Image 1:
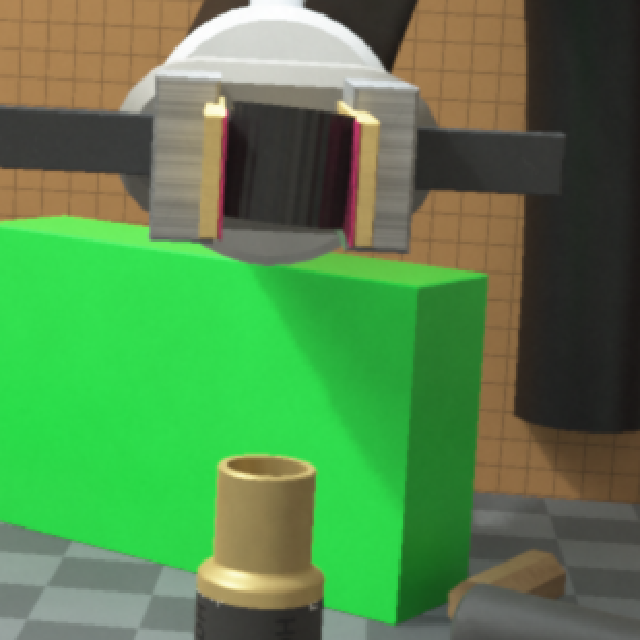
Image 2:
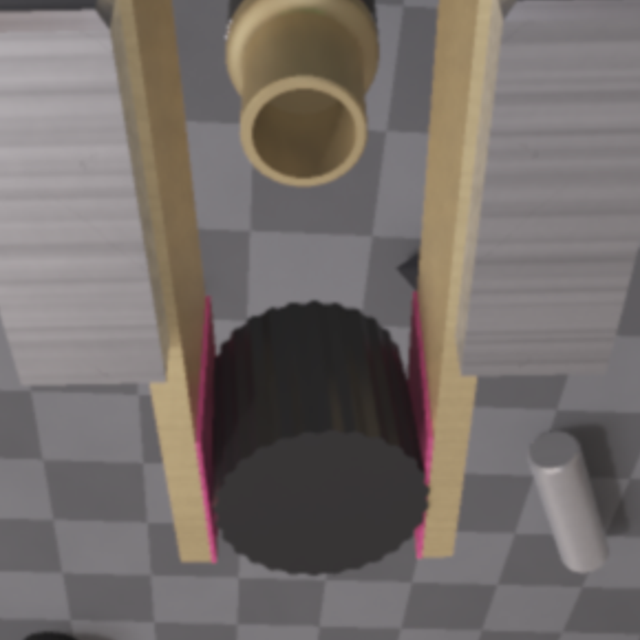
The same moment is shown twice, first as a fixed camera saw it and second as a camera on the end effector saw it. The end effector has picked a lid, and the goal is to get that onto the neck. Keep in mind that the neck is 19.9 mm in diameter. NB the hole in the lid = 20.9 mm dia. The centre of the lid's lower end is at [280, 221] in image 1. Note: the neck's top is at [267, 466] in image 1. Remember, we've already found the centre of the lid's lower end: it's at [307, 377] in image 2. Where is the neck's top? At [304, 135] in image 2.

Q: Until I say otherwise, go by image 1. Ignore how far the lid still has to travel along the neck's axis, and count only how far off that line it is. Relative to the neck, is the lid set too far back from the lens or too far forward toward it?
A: Too far forward toward the lens, 2.6 mm.
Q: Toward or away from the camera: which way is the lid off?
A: Toward the camera
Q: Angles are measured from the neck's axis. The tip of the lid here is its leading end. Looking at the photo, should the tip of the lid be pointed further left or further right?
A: It should be pointed further right.
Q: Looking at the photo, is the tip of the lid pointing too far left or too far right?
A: It's pointing too far left.
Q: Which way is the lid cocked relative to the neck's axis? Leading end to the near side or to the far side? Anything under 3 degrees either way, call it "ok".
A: near side
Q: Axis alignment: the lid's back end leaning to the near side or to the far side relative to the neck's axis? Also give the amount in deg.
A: far side, 4 degrees
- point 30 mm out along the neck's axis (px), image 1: [275, 319]
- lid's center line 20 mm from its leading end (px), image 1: [293, 120]
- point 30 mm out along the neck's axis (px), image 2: [305, 260]
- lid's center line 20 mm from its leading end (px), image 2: [320, 492]
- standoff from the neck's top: 50.0 mm
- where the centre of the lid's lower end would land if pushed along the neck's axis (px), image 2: [303, 149]
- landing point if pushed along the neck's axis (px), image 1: [267, 469]
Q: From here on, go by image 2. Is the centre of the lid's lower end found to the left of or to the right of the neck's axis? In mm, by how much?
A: left, 0.1 mm
